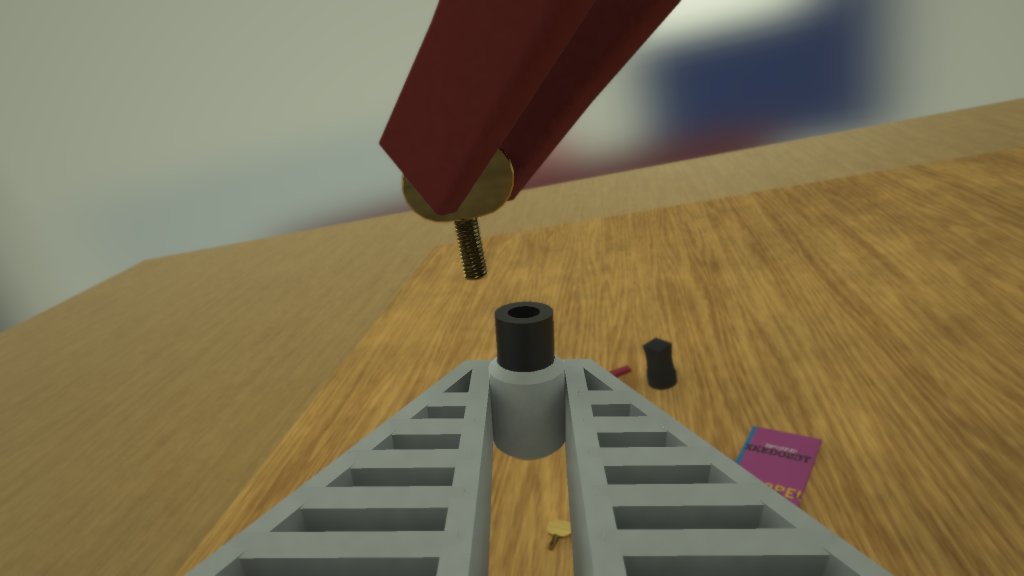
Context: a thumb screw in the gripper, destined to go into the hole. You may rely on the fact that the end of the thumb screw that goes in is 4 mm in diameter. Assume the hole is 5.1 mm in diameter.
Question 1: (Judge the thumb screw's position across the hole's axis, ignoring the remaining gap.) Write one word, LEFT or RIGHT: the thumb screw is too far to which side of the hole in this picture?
LEFT
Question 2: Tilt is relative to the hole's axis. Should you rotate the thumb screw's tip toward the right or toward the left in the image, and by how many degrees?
Toward the left, 6°
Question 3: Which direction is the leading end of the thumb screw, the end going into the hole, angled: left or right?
right
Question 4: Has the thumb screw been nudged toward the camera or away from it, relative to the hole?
Away from it
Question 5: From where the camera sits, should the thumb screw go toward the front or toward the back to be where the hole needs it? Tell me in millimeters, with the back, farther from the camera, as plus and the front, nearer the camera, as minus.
-5 mm
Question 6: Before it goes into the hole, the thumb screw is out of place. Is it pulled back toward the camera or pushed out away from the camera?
Pushed out
